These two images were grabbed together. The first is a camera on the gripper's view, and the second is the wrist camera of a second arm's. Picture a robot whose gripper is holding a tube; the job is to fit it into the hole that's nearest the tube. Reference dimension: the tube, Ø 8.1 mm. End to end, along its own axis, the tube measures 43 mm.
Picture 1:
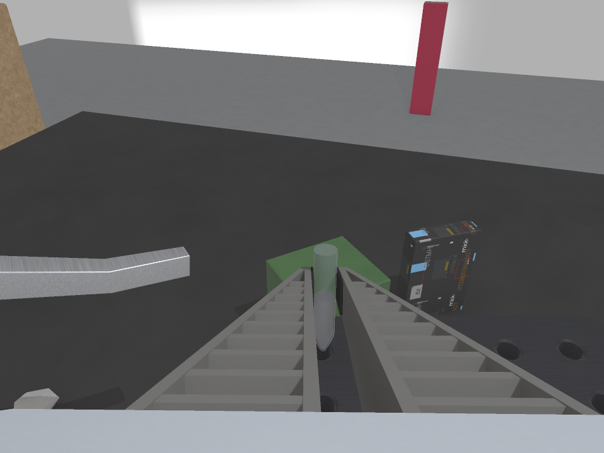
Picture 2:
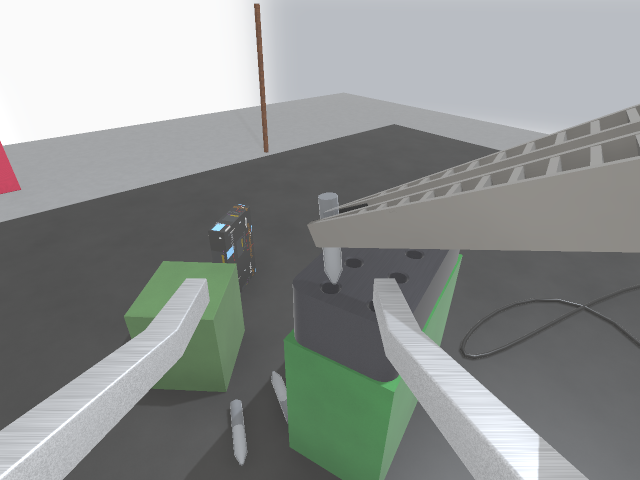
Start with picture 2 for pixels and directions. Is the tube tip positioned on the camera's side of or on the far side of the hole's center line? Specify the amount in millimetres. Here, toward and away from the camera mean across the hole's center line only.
0 mm

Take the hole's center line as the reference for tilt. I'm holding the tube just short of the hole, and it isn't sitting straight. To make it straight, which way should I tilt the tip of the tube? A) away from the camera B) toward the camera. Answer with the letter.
A

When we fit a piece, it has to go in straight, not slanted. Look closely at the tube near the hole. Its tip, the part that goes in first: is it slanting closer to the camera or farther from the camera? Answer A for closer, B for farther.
A

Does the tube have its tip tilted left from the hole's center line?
No

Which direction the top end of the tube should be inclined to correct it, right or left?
It should be inclined to the right.
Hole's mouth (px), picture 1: [320, 350]
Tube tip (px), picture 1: [322, 349]
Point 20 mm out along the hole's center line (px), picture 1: [321, 311]
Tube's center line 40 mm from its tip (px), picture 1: [325, 258]
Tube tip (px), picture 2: [334, 283]
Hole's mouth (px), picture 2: [330, 286]
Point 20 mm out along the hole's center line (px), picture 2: [331, 250]
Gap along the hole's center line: 2 mm
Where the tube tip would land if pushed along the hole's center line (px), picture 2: [334, 286]
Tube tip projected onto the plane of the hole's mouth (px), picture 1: [322, 353]

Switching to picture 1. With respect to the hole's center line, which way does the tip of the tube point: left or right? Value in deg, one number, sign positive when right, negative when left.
0

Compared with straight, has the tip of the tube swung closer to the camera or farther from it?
closer

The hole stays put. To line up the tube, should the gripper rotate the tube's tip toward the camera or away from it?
Rotate the tip 6° away from the camera.
